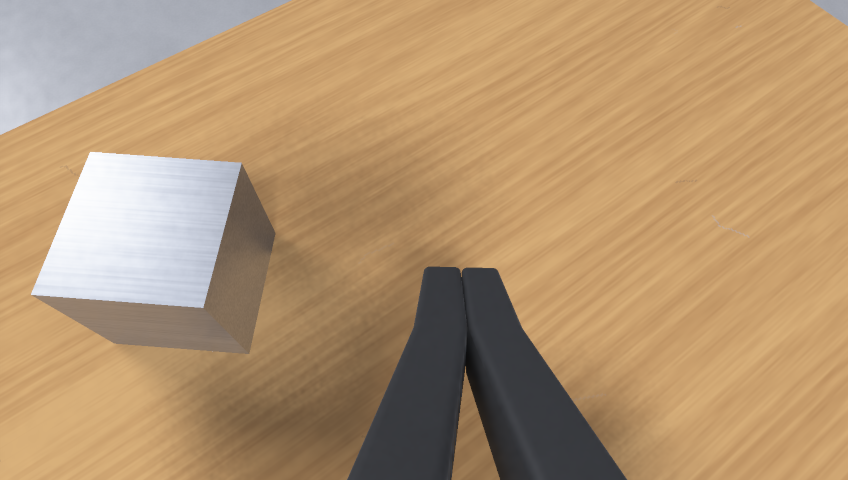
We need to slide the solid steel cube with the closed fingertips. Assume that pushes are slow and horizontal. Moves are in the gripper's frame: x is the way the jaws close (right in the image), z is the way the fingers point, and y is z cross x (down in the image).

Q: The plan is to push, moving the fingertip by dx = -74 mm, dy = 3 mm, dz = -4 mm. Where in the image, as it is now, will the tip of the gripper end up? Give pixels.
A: (144, 306)

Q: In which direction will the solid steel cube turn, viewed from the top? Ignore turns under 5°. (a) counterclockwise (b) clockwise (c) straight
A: b
